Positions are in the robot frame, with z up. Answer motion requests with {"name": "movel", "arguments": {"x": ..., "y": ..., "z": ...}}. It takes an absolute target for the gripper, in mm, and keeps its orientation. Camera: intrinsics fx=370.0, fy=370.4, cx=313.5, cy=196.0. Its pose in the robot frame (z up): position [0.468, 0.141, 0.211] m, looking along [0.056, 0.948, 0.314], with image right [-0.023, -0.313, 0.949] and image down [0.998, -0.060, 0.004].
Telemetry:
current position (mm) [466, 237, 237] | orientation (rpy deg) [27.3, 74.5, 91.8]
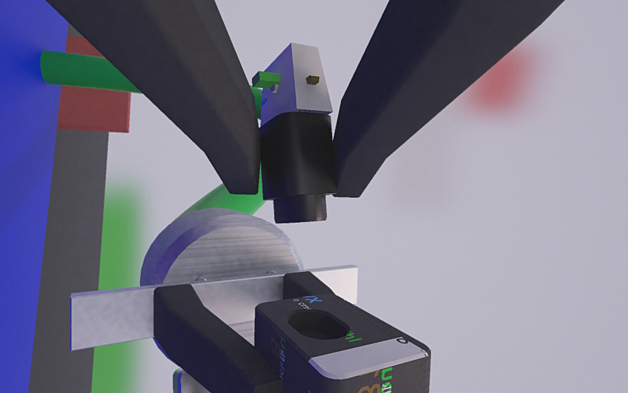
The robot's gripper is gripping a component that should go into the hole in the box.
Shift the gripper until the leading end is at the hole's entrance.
{"name": "movel", "arguments": {"x": 493, "y": 238, "z": 242}}
